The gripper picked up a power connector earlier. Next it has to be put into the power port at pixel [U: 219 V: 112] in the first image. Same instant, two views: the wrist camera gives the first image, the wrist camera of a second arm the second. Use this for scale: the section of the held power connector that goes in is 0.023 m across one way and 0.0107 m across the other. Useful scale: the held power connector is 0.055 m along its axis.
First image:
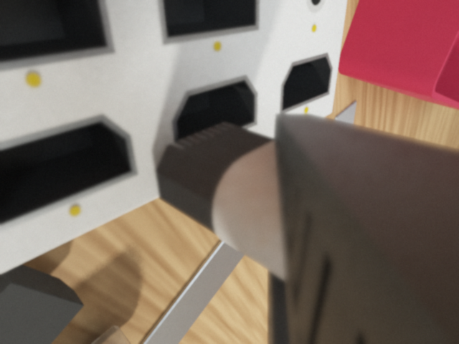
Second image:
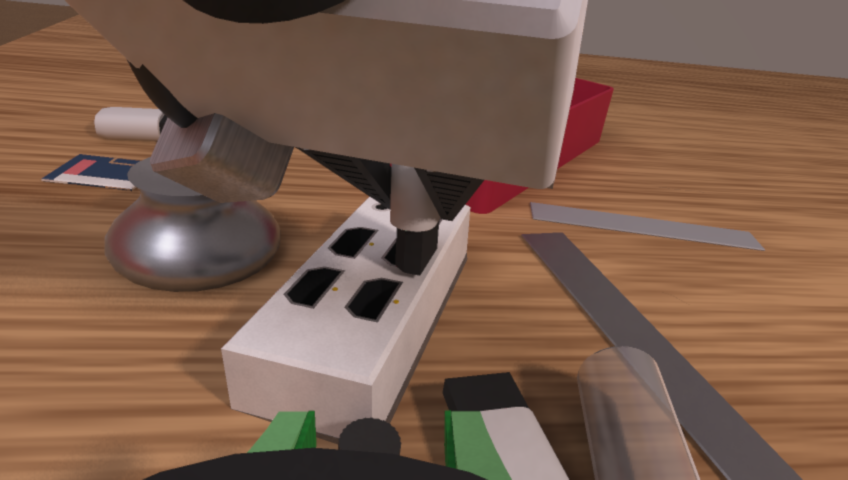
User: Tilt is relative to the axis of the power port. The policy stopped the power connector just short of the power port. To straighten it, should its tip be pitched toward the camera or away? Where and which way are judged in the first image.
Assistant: Its tip should be pitched away from the camera.

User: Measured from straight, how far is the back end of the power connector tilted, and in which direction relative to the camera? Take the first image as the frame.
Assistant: 2.0°, away from the camera

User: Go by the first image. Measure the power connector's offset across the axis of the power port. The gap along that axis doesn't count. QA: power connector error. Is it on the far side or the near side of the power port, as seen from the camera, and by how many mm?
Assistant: Near side, 3 mm

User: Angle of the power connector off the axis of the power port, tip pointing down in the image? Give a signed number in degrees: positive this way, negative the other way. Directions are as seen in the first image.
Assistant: 1.0
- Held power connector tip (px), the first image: (198, 155)
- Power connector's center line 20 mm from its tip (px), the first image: (273, 188)
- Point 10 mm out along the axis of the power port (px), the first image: (252, 123)
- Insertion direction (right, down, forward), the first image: [-0.70, -0.34, 0.63]
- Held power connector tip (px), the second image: (415, 259)
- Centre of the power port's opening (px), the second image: (404, 250)
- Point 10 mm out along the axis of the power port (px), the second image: (405, 228)
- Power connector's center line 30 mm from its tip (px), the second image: (419, 185)
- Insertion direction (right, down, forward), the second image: [-0.04, 0.88, 0.47]
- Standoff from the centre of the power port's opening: 2 mm
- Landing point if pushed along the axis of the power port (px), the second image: (415, 263)
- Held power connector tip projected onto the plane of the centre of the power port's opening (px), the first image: (193, 152)

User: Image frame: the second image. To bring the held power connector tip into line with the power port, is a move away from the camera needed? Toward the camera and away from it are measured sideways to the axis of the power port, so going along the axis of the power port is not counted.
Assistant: Yes

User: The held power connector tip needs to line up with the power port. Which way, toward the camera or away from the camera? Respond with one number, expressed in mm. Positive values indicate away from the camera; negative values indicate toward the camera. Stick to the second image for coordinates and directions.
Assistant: 10
